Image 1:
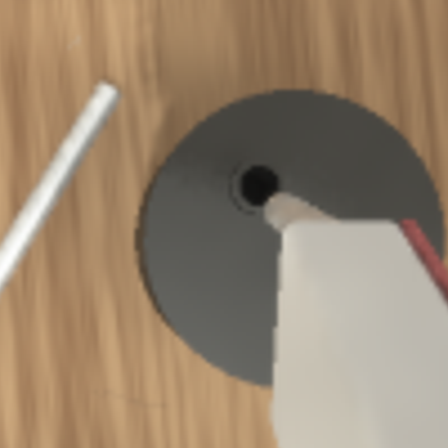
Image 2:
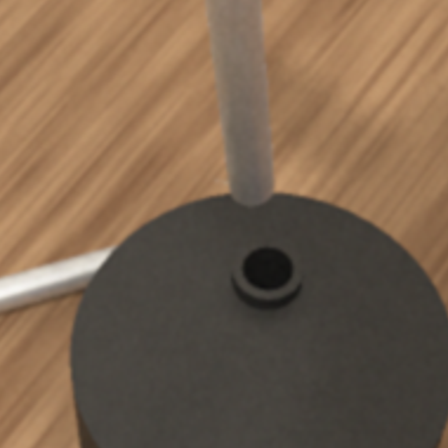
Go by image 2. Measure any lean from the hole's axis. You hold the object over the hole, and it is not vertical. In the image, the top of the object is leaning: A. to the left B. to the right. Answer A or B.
A

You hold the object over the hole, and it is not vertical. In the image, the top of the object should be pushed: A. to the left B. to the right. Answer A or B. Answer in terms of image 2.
B

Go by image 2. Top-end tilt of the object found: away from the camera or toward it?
The top end is tilted 6° toward the camera.

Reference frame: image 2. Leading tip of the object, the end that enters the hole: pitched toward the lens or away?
Away

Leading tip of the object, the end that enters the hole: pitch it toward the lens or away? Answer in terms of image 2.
Toward the lens

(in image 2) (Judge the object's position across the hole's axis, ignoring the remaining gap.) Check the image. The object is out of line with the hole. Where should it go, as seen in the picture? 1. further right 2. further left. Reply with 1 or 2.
1

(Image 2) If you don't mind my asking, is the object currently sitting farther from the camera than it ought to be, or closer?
closer
